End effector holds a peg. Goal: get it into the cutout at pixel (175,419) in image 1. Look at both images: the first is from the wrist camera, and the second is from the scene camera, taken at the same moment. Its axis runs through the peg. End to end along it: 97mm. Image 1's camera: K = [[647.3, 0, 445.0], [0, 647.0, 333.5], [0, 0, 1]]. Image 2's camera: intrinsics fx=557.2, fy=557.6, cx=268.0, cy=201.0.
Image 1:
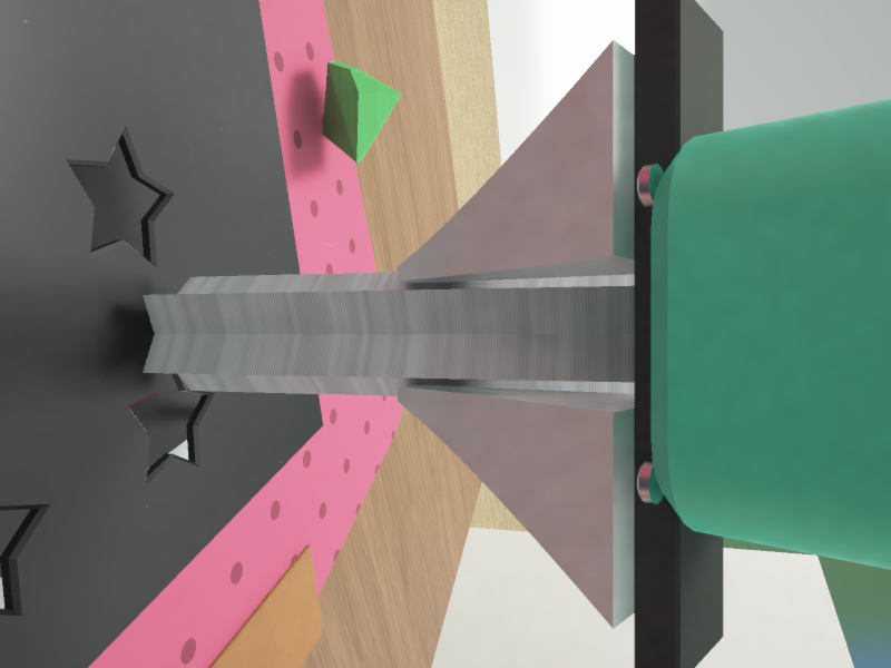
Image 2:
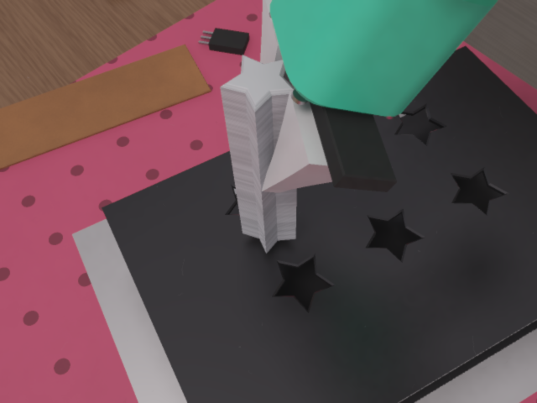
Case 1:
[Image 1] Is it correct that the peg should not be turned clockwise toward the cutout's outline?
Yes
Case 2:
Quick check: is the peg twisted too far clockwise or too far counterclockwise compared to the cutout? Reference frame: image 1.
clockwise
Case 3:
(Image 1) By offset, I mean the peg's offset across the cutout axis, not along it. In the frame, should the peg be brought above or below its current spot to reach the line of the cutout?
Below
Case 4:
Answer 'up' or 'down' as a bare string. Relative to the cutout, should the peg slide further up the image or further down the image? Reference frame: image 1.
down
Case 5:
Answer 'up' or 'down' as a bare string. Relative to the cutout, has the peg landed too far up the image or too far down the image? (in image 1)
up
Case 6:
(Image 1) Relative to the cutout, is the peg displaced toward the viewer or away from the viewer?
Toward the viewer
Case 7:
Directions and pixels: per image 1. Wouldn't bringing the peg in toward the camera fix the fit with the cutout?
No
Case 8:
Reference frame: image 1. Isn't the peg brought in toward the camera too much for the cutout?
Yes
